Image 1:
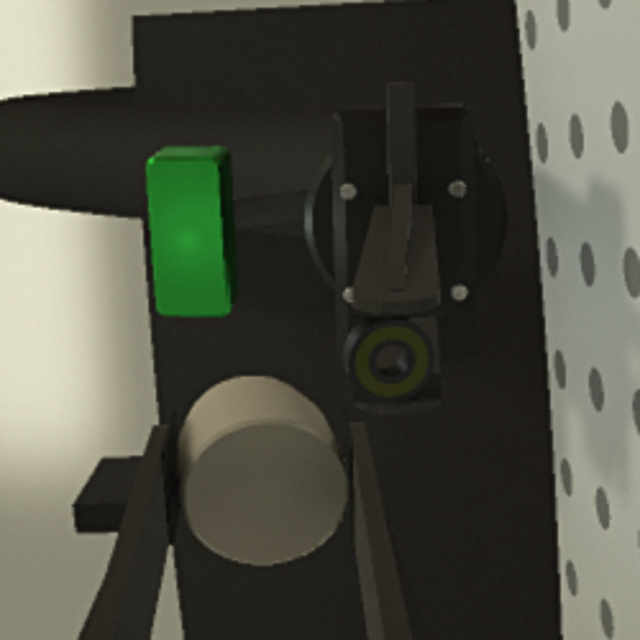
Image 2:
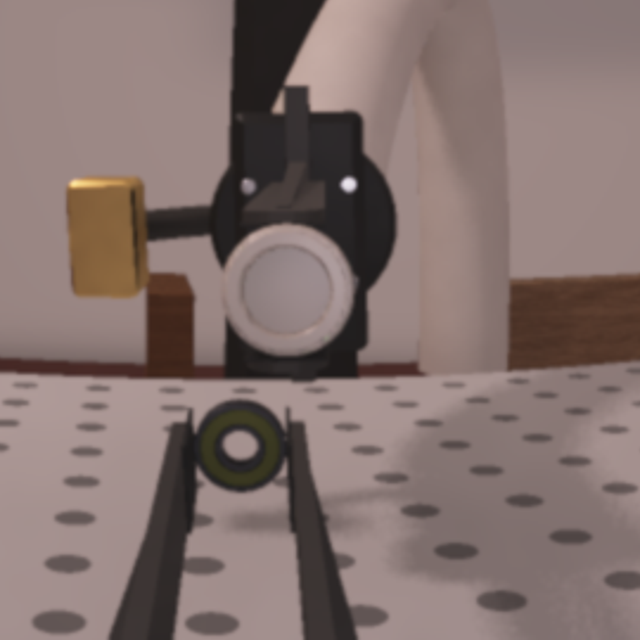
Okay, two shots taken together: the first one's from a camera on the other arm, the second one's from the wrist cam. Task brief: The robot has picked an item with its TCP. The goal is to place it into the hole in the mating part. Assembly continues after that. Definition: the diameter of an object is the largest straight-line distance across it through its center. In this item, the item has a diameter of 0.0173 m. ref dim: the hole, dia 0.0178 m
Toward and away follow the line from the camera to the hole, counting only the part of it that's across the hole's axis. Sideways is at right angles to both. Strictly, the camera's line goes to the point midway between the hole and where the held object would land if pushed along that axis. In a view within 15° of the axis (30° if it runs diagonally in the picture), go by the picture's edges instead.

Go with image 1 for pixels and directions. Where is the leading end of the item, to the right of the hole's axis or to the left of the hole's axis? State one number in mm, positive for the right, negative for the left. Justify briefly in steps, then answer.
Leading end at (392, 361), hole at (251, 436)
Gap along the axis ≈ 10.9 mm
Pushed straight in, it lands at (405, 381)
Its miss has a component of 163.9 px to the right
Scale that way ≈ 5.43 px/mm
Offset = 163.9 / 5.43 = 30.2 mm
=> 30.2
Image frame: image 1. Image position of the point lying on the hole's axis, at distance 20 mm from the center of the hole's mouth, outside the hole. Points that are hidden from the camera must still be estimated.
(240, 396)
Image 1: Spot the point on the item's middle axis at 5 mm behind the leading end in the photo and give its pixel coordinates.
(386, 354)
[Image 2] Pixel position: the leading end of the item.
(240, 442)
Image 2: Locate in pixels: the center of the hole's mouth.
(285, 291)
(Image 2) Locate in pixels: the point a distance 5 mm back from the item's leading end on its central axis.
(240, 447)
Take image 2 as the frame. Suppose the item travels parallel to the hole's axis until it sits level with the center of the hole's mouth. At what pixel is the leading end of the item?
(245, 433)
